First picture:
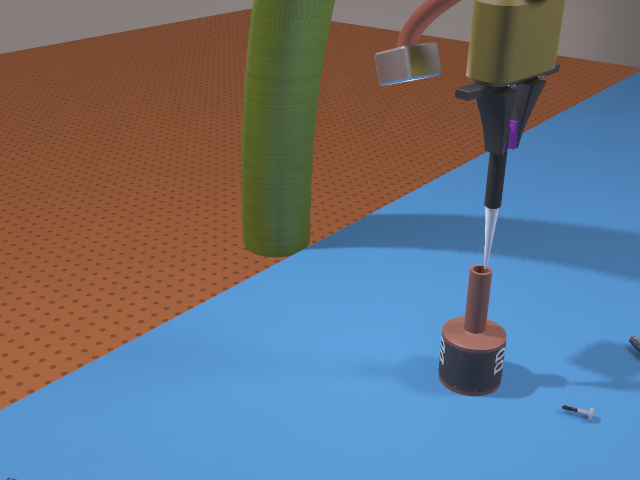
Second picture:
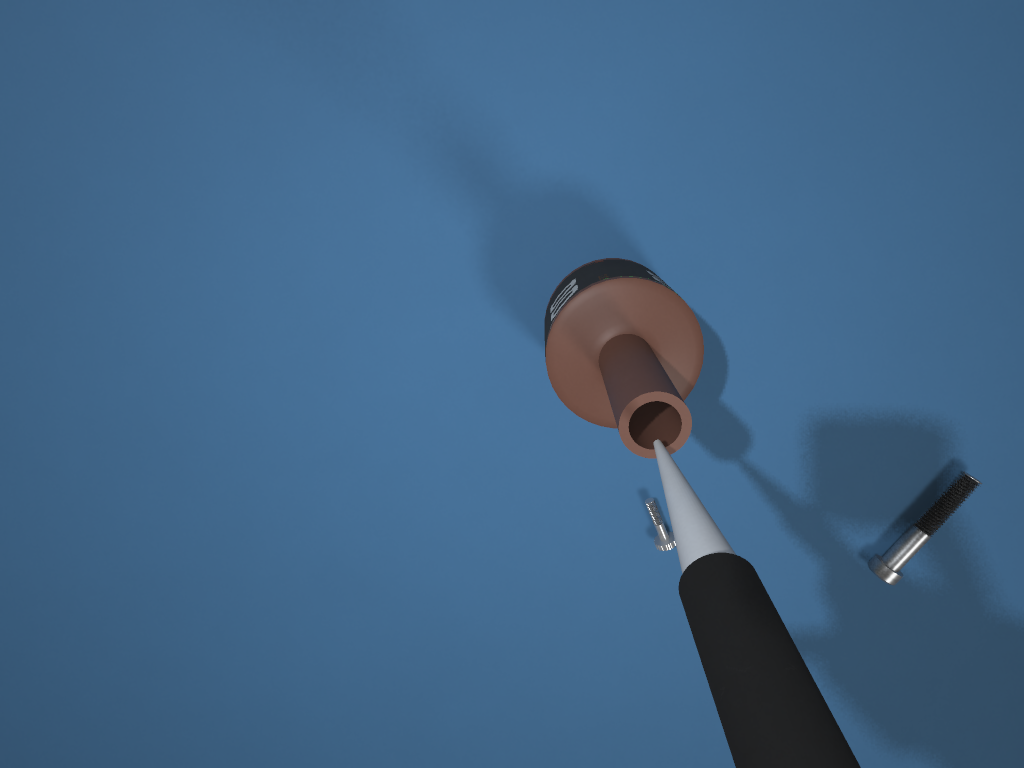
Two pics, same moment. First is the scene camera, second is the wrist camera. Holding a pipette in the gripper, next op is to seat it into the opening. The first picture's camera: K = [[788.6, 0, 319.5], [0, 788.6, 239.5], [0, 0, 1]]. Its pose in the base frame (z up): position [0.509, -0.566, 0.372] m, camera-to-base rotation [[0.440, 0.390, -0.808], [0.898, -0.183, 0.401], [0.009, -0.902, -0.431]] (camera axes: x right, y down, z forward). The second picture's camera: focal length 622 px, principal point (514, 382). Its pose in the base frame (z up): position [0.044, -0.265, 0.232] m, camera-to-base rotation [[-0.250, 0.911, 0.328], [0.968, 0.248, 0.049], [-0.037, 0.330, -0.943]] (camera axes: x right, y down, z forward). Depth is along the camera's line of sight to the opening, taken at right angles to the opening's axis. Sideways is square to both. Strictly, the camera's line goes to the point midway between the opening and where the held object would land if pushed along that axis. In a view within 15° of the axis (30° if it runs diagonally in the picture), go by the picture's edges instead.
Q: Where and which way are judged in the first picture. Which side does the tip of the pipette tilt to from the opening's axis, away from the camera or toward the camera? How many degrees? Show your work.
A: If it were straight, the pipette would be seen about 63° from end-on
It's seen about 63° from end-on
Its rear end leans 63 - 63 = 0°
=> 0°
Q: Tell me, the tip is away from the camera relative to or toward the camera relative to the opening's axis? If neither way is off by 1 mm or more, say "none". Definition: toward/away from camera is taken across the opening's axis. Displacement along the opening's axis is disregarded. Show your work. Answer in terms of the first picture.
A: The first picture: tip at (485, 268), opening at (481, 269)
The second picture: tip at (657, 443), opening at (655, 425)
Let g be the gap along the axis, d the offset away from the first picture's camera, and s the offset to the right in the first picture
s ≈ 3.1 mm
In the first picture it looks 1.1 mm out along the axis: 0.89 g + 0.45 d = 1.1
In the second picture it looks -1.1 mm across the axis (right is positive): 0.98 d + 0.18 s = -1.1
Solving: g = 2.1 mm, d = -1.7 mm
=> toward
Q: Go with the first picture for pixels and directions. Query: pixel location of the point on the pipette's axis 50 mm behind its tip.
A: (492, 206)
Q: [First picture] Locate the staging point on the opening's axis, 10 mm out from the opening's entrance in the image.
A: (482, 257)
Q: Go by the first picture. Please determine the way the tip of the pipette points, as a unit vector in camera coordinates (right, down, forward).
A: [-0.01, 0.90, 0.43]
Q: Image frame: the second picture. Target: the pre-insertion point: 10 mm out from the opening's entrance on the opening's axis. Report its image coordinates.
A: (663, 444)
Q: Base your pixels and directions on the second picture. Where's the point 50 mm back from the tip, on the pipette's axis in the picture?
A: (716, 580)
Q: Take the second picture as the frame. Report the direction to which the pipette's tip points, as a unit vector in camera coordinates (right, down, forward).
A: [0.04, -0.33, 0.94]
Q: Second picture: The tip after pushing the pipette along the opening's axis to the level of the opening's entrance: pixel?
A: (656, 439)
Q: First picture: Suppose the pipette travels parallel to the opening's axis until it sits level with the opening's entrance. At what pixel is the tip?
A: (485, 271)
